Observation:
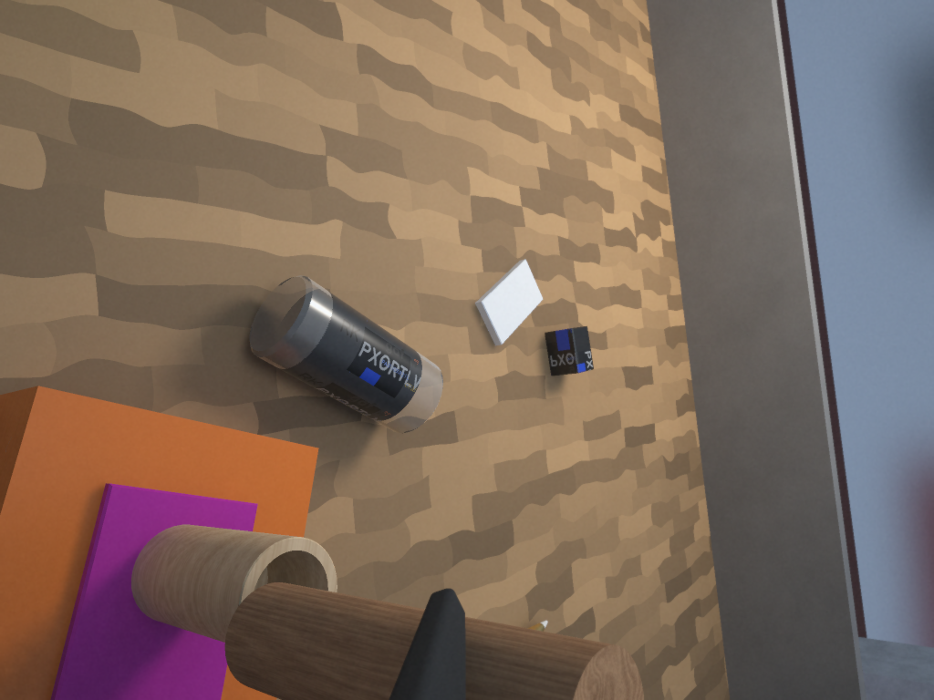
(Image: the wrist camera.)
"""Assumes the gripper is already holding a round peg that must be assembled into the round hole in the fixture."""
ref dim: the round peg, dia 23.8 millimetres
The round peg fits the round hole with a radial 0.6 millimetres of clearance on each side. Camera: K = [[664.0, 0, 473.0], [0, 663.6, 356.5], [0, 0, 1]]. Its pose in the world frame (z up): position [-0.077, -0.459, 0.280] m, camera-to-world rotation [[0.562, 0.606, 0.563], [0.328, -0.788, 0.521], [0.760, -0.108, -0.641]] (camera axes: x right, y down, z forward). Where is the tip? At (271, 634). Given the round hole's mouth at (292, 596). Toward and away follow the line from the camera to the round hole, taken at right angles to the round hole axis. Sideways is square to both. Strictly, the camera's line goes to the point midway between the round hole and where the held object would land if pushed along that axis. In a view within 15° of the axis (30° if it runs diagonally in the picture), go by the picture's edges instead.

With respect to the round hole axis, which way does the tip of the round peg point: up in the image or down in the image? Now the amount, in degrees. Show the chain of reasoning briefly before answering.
Tip at (271, 634)
50 mm back along its center line: (418, 675)
If it were straight, that would be at (417, 675)
The difference has a component of 0.4 px up in the image
At about 5.78 px/mm, that's 0.4 / 5.78 = 0.1 mm
Its back end leans asin(0.1 / 50) = 0° that way
Answer: 0°
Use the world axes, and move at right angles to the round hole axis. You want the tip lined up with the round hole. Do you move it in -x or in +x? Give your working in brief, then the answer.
Move down in the image ≈ -9.9 mm, along [0.19, -0.98, 0.00]
Move away from the camera ≈ 16.7 mm, along [0.98, 0.19, 0.00]
x: -9.9 × 0.19 + 16.7 × 0.98 = 14.5 mm
Answer: +x
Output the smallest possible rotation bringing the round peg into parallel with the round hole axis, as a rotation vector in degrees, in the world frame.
[0, 0, 0]
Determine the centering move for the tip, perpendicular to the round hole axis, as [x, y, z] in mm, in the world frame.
[14.5, 12.9, 0.0]
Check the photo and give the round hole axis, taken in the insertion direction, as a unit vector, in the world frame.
[0.00, 0.00, -1.00]
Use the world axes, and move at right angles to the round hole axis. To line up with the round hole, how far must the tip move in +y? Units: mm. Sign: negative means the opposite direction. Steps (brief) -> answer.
Move down in the image ≈ -9.9 mm, along [0.19, -0.98, 0.00]
Move away from the camera ≈ 16.7 mm, along [0.98, 0.19, 0.00]
y: -9.9 × -0.98 + 16.7 × 0.19 = 12.9 mm
Answer: 12.9
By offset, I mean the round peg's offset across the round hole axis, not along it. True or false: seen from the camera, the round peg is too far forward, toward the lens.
True
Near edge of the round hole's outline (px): (255, 586)
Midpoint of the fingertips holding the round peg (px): (479, 665)
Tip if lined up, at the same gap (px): (335, 605)
